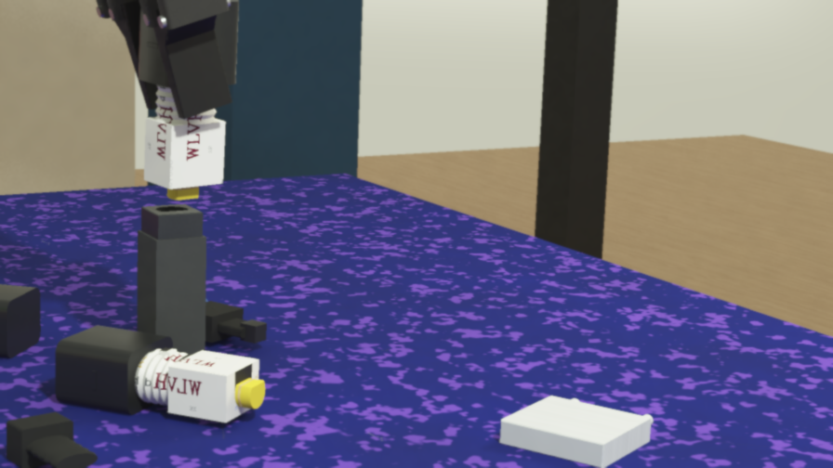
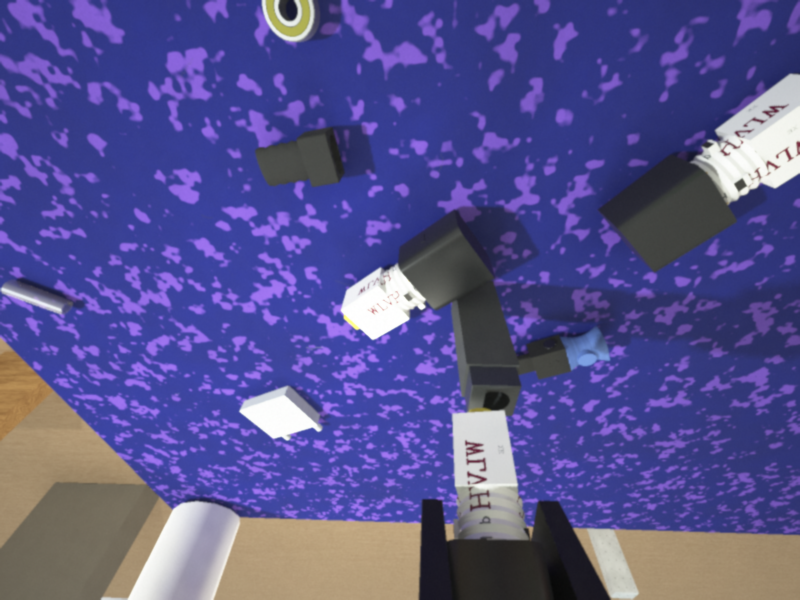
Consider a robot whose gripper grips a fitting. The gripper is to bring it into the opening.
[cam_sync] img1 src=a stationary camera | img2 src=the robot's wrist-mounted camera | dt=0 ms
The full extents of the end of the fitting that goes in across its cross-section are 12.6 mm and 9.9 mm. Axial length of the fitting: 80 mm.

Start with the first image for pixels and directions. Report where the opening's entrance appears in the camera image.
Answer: (172, 209)
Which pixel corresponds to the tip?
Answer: (182, 197)
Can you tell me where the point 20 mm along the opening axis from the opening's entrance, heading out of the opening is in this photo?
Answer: (172, 160)
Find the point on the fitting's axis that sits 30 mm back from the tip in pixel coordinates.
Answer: (185, 124)
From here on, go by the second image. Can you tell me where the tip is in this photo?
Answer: (479, 417)
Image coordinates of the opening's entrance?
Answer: (493, 401)
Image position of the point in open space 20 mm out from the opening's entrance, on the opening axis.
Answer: (503, 448)
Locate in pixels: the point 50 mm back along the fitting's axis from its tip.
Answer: (496, 573)
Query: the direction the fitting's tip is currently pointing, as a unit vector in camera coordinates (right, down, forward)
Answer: [0.09, -0.60, 0.79]
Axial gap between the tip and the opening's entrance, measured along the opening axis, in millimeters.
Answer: 5.9 mm
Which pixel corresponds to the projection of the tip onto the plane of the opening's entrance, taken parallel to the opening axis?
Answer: (477, 404)
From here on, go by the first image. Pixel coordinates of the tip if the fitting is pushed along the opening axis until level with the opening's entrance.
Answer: (182, 211)
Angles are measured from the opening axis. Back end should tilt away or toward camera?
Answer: away
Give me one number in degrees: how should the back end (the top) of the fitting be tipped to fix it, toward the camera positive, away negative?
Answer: -2.2°
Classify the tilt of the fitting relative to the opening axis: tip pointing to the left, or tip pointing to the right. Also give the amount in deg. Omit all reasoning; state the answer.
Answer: Left, 1.5°
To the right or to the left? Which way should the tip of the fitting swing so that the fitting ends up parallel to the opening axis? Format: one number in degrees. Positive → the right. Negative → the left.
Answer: 1.5
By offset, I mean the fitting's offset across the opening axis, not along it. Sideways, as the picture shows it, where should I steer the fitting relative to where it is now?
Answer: Further left
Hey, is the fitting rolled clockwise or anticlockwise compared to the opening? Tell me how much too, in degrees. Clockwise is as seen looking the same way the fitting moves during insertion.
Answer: Anticlockwise, 12.6°
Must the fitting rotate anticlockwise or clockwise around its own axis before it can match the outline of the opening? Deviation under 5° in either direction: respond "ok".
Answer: Clockwise
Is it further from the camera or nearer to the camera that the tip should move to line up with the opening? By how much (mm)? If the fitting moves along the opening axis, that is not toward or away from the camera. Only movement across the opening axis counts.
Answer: Further, 4.8 mm
